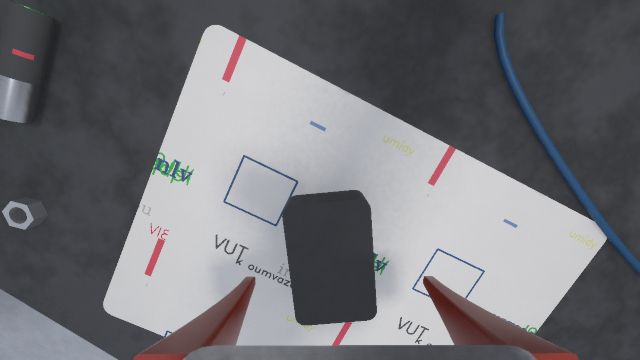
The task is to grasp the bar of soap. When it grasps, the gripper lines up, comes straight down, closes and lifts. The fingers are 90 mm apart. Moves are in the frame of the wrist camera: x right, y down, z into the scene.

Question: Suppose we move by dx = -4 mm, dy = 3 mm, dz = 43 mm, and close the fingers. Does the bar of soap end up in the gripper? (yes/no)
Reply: yes

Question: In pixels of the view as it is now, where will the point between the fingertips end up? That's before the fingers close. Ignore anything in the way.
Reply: (329, 260)

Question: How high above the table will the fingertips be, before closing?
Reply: 19 mm

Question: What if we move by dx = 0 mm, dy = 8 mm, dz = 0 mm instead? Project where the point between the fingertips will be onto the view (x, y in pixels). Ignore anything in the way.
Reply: (339, 294)

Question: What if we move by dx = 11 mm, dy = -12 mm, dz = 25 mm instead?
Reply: (353, 246)

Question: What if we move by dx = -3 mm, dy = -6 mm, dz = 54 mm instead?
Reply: (330, 244)

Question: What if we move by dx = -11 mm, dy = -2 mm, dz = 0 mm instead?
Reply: (318, 276)
